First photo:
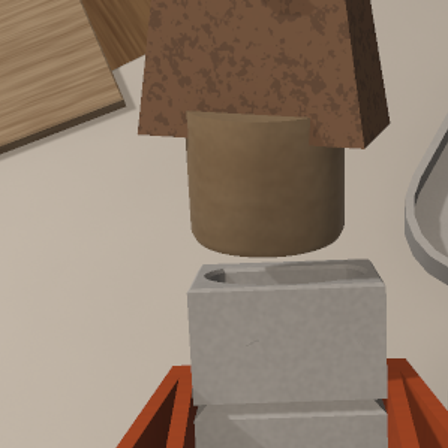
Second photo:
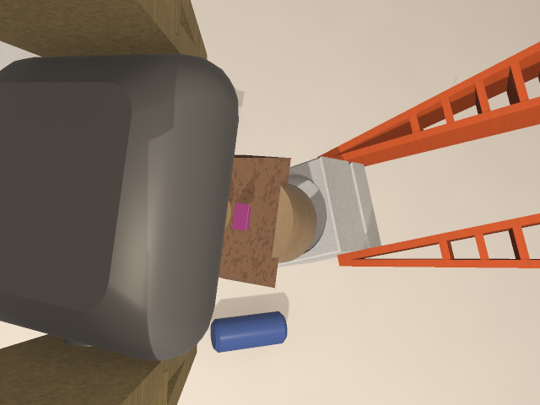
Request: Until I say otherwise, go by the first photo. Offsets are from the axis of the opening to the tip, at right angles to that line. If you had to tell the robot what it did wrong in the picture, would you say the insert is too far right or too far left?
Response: I'd say it's too far left.
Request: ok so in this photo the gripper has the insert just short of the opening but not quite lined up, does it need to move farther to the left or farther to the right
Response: farther to the right
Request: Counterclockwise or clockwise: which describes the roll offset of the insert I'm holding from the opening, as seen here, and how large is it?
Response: Clockwise, 19°.
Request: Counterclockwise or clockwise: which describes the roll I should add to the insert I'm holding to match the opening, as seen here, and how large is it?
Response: Counterclockwise, 19°.
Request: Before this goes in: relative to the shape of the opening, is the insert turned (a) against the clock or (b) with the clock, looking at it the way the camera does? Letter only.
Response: b
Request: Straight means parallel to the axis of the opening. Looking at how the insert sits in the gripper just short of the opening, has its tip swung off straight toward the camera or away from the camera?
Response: Its tip has swung 13° away from the camera.
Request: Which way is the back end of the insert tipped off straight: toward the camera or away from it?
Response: The back end is tipped toward the camera.
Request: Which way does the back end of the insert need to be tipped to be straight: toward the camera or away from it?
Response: The back end needs to be tipped away from the camera.
